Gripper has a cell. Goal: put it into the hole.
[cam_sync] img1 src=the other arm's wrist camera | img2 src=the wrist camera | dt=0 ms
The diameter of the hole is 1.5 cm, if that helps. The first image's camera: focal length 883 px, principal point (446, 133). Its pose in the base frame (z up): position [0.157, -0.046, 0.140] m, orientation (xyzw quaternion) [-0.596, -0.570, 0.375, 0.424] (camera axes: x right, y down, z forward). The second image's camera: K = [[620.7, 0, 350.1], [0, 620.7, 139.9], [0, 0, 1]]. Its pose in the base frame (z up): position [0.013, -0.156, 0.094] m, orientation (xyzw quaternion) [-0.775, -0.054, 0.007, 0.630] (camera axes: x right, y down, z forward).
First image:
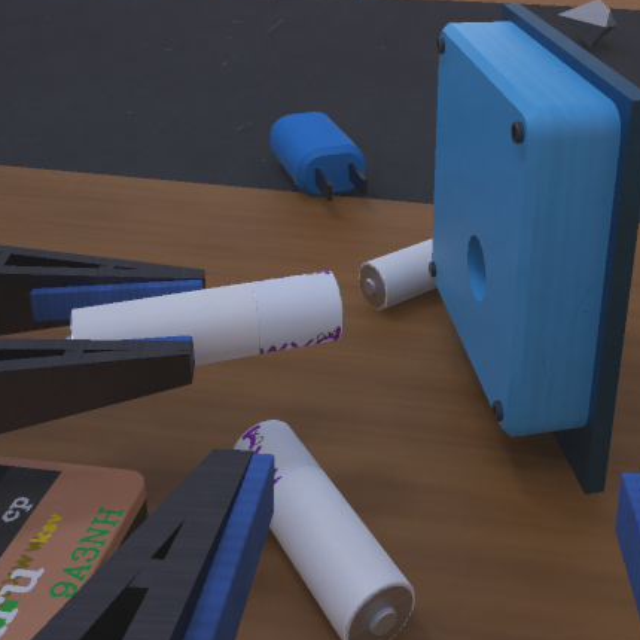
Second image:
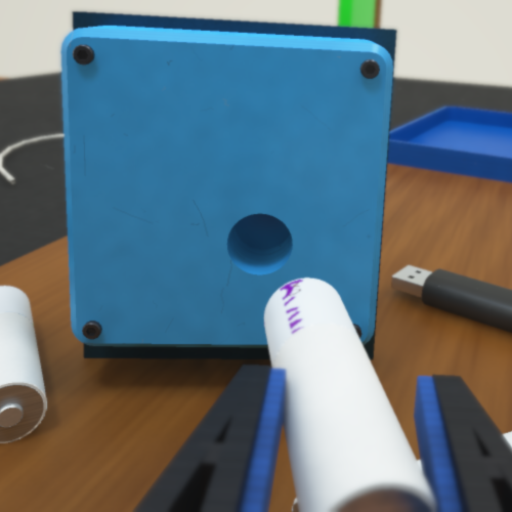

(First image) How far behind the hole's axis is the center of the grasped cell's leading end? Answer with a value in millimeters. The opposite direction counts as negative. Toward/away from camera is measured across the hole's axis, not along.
-8.4
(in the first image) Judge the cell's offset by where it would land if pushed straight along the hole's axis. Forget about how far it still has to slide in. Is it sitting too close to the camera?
Yes
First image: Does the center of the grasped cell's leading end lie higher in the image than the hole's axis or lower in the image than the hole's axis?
lower
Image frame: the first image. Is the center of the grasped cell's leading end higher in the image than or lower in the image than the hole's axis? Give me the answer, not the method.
lower
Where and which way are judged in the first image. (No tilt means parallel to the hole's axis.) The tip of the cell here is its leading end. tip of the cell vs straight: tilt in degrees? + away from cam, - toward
+7°
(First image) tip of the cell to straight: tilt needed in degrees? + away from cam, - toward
-7°
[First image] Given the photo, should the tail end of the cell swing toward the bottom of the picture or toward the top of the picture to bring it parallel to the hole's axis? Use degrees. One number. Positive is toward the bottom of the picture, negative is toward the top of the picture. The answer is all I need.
-4
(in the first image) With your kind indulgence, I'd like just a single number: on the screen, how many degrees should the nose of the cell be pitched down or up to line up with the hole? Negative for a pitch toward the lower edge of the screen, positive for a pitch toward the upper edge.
-4°
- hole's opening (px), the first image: (476, 267)
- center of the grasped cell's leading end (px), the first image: (334, 304)
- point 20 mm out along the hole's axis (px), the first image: (389, 276)
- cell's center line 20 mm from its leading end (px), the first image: (237, 321)
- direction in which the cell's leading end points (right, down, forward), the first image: [0.92, -0.09, 0.37]
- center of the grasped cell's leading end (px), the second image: (303, 314)
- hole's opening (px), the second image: (259, 244)
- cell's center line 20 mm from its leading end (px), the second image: (324, 377)
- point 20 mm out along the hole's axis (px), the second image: (254, 282)
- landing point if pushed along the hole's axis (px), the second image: (302, 244)
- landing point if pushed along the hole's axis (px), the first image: (488, 289)
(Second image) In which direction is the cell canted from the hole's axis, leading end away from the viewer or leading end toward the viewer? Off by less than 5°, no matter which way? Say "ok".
ok
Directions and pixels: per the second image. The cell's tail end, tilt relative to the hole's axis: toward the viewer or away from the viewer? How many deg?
1° toward
